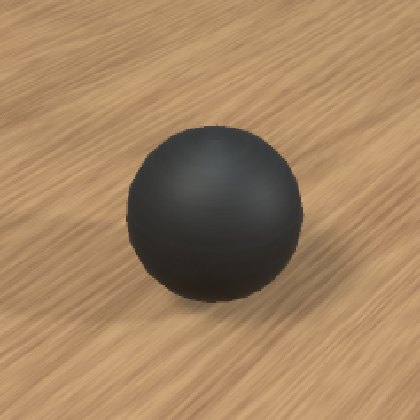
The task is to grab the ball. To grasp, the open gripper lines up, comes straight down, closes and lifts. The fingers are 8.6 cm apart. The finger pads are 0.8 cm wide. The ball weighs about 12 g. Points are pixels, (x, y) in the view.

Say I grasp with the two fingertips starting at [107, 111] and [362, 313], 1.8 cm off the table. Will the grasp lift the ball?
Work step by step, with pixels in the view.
Way in: clear.
The fingers overlap it by 1.6 cm from their tips.
Width at the pads: 3.3 cm
Once gripped, the pads press on it about 10° from head-on.
Weight: about 12 g
Center of mass: [214, 214], 0.3 cm horizontally from the middle of where it's gripped
The pads can hold that.
Answer: Yes.
